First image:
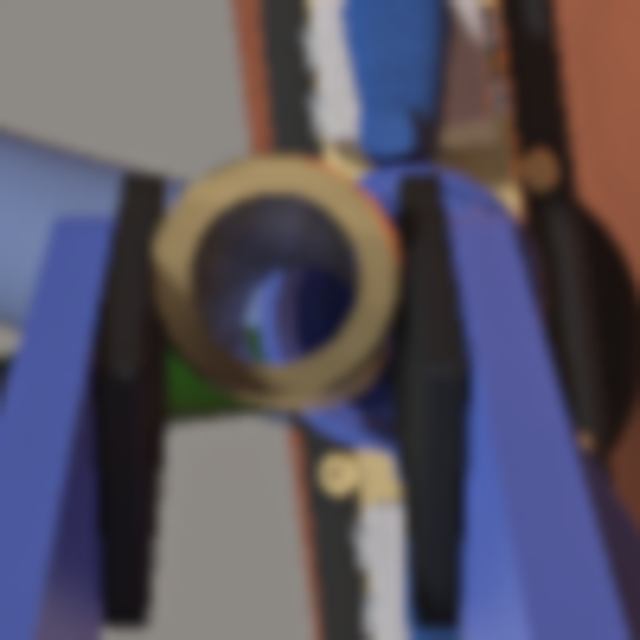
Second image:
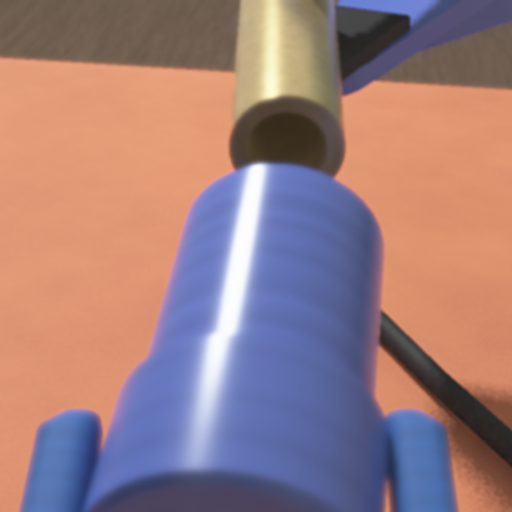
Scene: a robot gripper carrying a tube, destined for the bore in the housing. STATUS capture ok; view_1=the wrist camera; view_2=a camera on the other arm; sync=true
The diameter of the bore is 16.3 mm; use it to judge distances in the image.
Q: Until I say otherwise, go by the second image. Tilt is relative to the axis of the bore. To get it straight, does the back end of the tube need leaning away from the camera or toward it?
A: Toward the camera

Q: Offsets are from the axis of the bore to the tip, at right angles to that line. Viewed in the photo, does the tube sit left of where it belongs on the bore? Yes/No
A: Yes

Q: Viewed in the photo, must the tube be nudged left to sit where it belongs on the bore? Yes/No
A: No

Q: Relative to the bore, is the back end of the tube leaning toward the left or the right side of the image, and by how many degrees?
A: Toward the left side, 5.3 degrees

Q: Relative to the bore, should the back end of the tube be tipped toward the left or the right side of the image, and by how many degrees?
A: Toward the right side, 5.3 degrees

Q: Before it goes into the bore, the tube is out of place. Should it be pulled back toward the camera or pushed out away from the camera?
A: Pushed out

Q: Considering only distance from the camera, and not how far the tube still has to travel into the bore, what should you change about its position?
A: Move it farther from the camera

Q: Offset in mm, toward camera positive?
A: 5.8 mm
